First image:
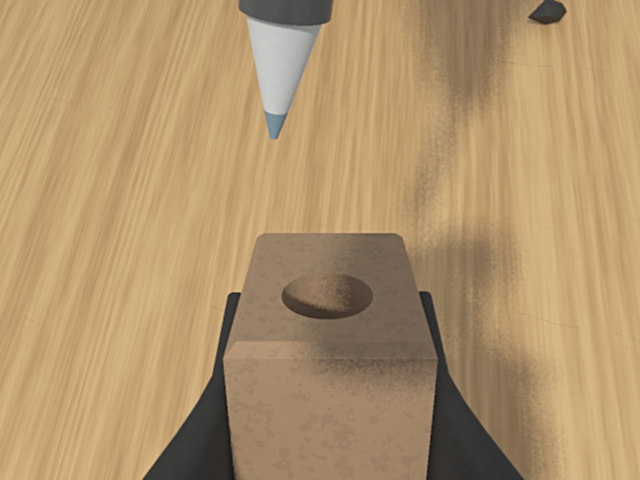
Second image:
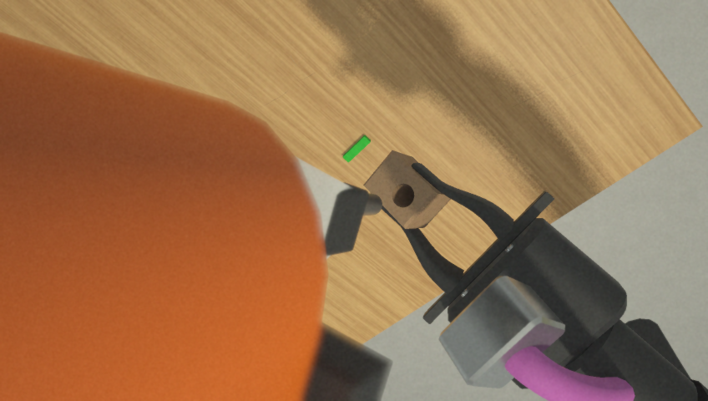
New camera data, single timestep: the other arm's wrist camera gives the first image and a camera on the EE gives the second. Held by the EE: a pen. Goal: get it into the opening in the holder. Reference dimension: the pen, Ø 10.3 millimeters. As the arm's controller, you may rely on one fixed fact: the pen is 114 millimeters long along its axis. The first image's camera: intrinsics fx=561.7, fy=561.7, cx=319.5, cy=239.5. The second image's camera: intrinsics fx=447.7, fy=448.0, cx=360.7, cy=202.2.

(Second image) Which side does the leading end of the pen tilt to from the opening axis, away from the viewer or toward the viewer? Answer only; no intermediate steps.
away
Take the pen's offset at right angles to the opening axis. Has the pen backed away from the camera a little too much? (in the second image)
Yes
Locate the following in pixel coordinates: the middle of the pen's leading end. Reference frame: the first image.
(273, 137)
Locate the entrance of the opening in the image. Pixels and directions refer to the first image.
(327, 294)
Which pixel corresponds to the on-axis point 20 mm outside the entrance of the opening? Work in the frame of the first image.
(327, 160)
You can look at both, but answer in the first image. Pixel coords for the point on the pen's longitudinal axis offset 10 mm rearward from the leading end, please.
(280, 58)
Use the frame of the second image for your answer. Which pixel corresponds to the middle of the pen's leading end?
(378, 204)
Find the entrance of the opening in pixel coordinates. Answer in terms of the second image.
(403, 195)
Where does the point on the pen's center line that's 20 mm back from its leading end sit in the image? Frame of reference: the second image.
(369, 204)
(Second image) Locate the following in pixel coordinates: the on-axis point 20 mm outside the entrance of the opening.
(388, 193)
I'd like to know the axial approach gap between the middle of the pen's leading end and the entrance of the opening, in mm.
23.4 mm
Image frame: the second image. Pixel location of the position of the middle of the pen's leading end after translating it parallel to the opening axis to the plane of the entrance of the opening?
(396, 205)
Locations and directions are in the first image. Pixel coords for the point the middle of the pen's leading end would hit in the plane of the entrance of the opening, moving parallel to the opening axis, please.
(280, 298)
